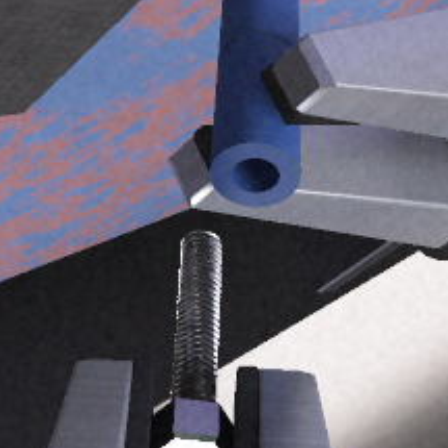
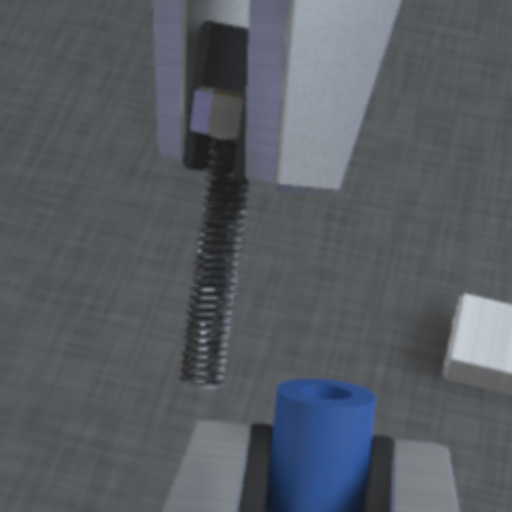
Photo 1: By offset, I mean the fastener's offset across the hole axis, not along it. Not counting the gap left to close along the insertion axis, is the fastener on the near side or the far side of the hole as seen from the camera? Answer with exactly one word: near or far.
far

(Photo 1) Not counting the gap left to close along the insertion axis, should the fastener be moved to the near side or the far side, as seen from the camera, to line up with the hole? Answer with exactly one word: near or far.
near

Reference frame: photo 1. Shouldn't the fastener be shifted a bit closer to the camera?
Yes

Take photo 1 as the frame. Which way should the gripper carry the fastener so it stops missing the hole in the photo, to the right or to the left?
It should carry it to the right.

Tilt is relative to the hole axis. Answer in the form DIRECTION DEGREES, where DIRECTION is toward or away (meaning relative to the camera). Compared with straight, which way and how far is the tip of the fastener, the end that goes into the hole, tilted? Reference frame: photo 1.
away 2.7
